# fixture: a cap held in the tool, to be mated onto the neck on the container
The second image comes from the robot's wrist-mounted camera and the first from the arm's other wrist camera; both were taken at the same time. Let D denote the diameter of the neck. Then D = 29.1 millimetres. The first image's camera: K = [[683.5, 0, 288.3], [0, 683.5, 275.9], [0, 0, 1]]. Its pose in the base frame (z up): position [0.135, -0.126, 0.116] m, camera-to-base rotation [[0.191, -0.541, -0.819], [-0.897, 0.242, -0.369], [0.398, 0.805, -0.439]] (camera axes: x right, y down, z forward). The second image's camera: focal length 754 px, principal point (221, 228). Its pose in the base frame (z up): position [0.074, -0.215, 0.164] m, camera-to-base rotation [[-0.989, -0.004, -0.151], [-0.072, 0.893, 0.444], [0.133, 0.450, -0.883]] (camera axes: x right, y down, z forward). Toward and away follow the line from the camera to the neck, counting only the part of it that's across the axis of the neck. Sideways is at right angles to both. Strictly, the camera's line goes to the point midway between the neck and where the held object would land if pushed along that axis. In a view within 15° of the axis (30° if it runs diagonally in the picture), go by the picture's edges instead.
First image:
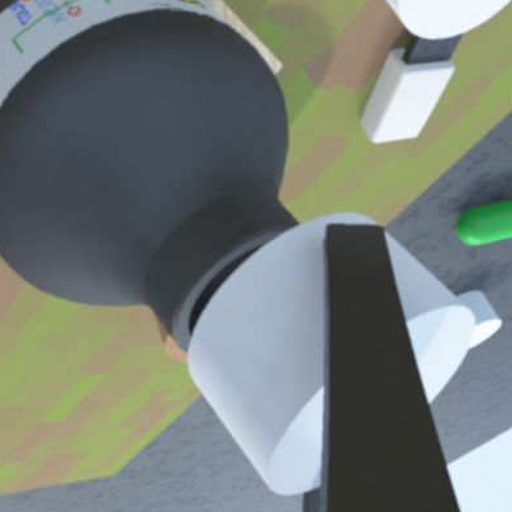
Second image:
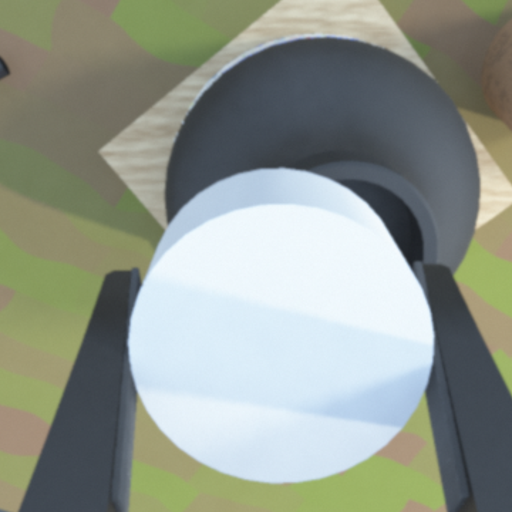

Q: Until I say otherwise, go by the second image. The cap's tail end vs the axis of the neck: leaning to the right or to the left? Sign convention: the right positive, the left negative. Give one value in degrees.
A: -1

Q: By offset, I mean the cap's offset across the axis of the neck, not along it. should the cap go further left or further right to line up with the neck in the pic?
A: further right

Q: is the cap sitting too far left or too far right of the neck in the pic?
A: too far left
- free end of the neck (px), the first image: (250, 296)
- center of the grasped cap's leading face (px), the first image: (291, 308)
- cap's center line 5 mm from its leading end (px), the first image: (311, 331)
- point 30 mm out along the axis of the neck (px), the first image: (362, 432)
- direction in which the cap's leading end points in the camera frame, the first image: [-0.58, -0.64, 0.51]
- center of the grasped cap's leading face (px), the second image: (275, 290)
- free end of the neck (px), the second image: (346, 255)
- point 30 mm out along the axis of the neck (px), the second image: (382, 335)
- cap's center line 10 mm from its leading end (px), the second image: (277, 319)
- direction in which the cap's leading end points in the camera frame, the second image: [0.04, -0.28, 0.96]
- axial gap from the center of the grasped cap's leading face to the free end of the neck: 12.4 mm
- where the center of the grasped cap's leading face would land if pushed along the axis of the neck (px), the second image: (271, 262)
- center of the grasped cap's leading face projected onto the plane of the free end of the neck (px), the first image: (244, 254)

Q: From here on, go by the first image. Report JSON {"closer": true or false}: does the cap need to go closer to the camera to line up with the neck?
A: {"closer": false}

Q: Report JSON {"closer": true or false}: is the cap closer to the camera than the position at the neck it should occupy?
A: {"closer": true}
